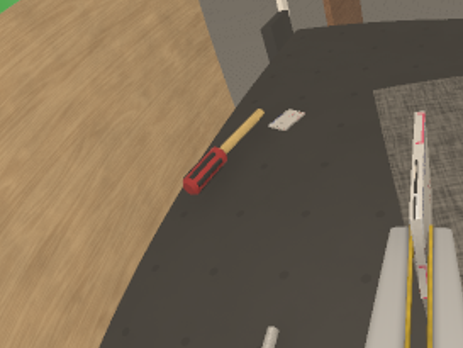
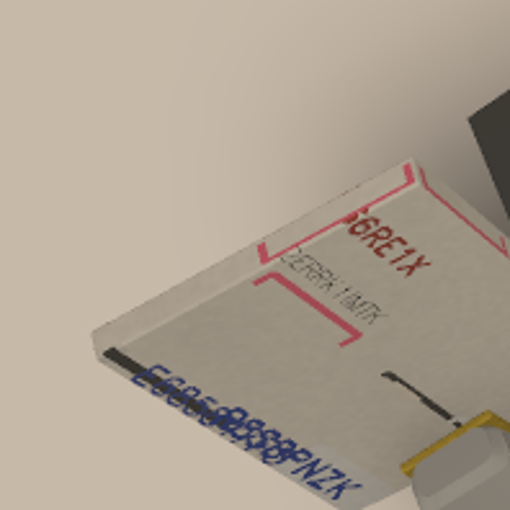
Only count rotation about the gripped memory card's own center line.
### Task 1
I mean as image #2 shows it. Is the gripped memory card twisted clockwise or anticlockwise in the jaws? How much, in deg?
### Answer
clockwise, 5.4 degrees
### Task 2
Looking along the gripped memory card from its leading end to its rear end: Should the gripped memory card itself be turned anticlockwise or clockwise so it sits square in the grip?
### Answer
anticlockwise
